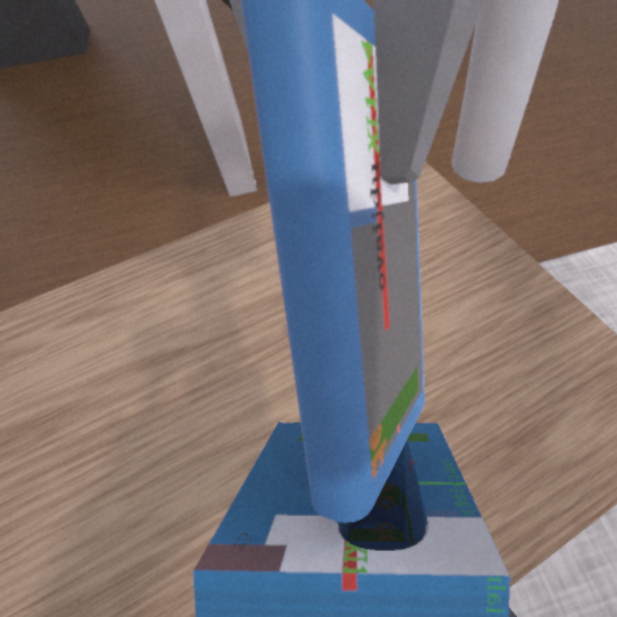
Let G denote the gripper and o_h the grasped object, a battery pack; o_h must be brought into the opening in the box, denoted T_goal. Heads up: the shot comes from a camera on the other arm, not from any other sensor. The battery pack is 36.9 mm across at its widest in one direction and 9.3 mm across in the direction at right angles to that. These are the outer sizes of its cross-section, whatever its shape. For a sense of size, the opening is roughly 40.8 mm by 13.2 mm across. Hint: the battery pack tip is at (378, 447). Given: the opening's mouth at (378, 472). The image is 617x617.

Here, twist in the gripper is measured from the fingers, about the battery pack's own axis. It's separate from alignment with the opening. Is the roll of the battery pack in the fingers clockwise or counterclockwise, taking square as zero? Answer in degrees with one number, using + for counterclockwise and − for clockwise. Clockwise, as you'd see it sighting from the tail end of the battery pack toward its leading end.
0
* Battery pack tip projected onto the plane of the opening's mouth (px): (378, 478)
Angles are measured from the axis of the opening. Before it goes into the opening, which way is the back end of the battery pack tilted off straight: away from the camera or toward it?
The back end is tilted 11° toward the camera.
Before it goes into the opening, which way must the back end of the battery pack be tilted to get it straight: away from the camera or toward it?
The back end must be tilted 11° away from the camera.
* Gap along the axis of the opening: 6 mm
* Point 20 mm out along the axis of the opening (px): (378, 368)
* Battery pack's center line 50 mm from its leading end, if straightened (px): (377, 160)
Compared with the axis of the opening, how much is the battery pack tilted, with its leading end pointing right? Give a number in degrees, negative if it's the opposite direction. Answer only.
4
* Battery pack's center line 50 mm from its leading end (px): (355, 149)
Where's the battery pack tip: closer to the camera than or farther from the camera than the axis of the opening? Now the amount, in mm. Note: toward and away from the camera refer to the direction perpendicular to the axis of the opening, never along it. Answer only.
Closer, 2 mm
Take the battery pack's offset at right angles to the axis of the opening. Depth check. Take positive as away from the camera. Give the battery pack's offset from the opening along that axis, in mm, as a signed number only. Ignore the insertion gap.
-2
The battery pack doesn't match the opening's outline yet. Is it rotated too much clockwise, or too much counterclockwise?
It's rotated too much clockwise.
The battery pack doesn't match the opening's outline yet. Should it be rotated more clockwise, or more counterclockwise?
It should be rotated more counterclockwise.
